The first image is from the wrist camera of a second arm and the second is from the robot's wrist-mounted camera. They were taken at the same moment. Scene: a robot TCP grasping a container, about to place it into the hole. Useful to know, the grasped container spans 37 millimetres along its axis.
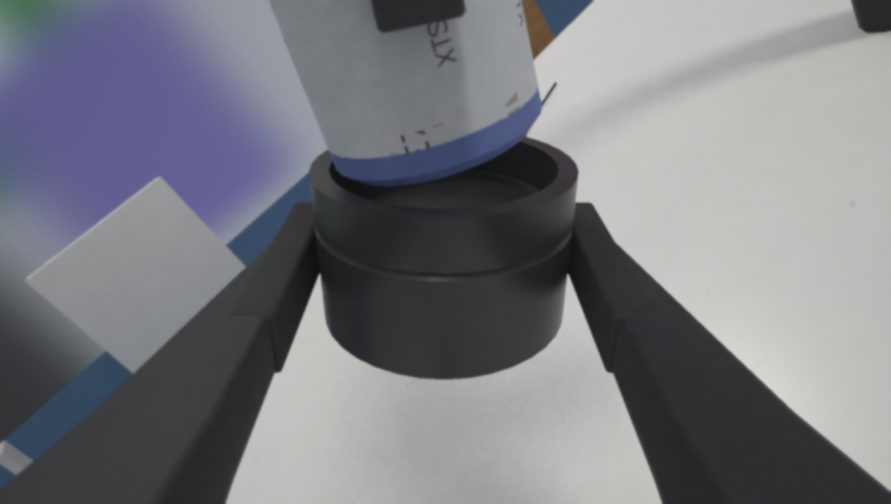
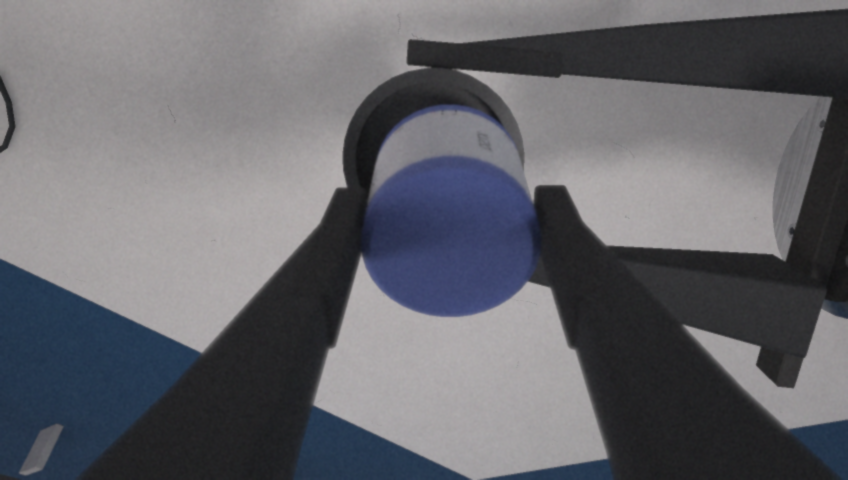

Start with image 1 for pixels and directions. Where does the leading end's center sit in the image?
(439, 141)
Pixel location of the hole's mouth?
(443, 163)
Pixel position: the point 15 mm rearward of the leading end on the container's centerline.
(413, 54)
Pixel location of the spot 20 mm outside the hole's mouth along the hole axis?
(443, 49)
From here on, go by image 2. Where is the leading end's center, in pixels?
(447, 170)
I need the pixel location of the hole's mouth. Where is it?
(432, 162)
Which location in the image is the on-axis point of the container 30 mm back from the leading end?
(450, 234)
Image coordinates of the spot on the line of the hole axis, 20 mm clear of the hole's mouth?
(430, 177)
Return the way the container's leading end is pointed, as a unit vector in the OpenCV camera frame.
[0.02, -0.54, 0.84]
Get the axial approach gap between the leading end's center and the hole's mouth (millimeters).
5 mm
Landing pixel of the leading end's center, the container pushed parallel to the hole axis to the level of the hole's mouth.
(447, 166)
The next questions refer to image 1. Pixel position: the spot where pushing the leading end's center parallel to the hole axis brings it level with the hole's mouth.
(439, 171)
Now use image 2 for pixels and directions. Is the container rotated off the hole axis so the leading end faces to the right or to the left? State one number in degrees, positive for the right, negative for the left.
-1
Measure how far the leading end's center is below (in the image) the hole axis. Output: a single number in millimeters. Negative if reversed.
1
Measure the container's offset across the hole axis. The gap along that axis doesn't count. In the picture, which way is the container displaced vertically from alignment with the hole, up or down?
Down
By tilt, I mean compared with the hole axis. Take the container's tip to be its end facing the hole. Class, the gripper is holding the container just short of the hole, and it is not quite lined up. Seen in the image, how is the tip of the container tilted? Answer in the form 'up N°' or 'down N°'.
up 16°
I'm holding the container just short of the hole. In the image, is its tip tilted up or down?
Up
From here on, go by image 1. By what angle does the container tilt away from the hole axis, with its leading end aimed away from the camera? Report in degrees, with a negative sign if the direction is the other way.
3
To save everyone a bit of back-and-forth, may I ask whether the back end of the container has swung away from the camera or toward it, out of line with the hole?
Toward
